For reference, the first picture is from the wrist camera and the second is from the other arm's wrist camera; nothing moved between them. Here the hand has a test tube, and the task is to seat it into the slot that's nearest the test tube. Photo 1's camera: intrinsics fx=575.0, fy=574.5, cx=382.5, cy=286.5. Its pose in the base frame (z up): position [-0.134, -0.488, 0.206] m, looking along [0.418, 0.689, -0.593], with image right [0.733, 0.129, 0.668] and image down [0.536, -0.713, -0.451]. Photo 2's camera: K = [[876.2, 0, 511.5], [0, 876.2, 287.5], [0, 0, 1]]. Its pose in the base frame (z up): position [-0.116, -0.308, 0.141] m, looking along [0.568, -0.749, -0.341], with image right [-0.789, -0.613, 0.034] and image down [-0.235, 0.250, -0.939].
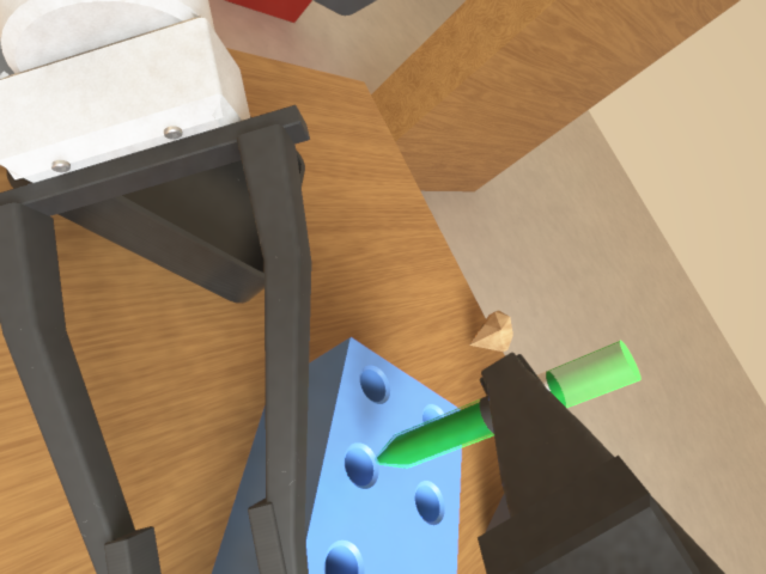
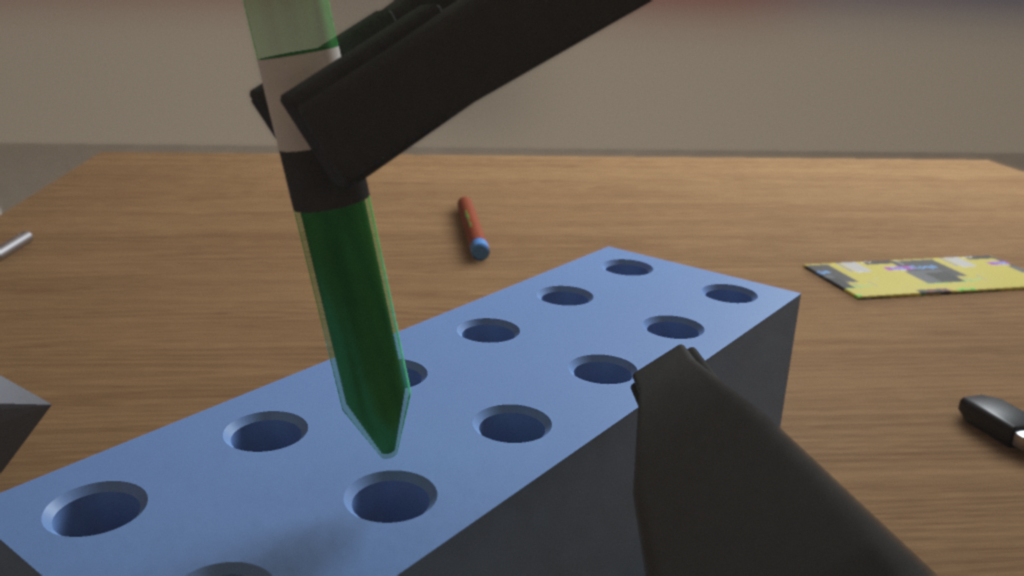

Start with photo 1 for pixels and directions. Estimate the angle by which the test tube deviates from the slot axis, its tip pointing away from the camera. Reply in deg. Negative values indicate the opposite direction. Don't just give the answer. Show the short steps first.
If it were straight, the test tube would be seen about 45° from end-on
It's seen about 56° from end-on
Its back end leans 56 - 45 = 11° away from the camera, so its tip points towards the camera
So: -11
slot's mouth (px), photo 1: [361, 465]
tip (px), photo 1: [377, 460]
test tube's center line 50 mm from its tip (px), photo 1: [508, 408]
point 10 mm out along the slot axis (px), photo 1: [381, 457]
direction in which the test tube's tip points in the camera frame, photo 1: [-0.78, 0.44, 0.45]
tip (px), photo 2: [388, 454]
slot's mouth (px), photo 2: [390, 495]
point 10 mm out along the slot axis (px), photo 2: [390, 443]
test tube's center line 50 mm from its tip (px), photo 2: [322, 160]
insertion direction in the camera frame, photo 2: [-0.03, 0.94, 0.34]
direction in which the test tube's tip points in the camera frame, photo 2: [0.15, 0.93, 0.33]
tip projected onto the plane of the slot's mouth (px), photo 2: [389, 493]
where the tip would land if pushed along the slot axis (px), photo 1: [362, 466]
